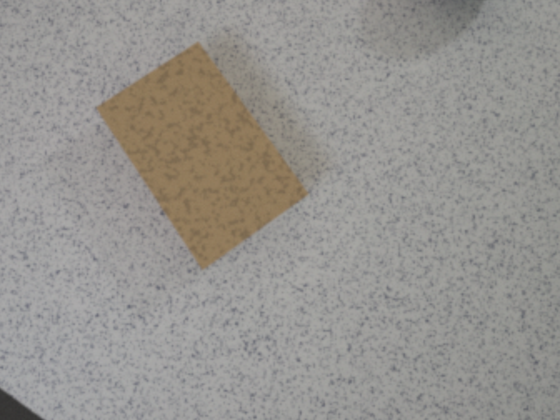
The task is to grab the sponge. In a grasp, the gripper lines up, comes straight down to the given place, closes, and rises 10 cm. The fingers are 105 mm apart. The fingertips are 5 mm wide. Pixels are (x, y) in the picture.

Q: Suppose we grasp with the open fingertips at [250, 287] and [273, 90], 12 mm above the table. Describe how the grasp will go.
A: It slips out as the fingers close.
